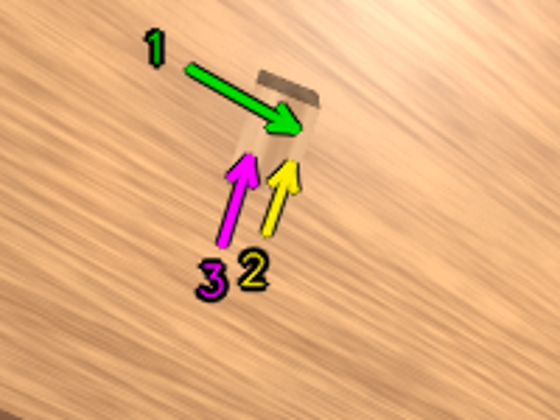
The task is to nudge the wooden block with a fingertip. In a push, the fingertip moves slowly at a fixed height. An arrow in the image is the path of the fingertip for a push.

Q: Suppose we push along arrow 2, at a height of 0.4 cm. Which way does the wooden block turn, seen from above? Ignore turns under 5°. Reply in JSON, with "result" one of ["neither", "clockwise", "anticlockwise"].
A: {"result": "anticlockwise"}

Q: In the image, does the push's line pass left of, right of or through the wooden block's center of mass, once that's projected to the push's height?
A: Right of it

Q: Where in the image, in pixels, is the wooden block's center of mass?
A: [273, 134]

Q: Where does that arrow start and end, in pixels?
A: From [266, 232] to [290, 165]
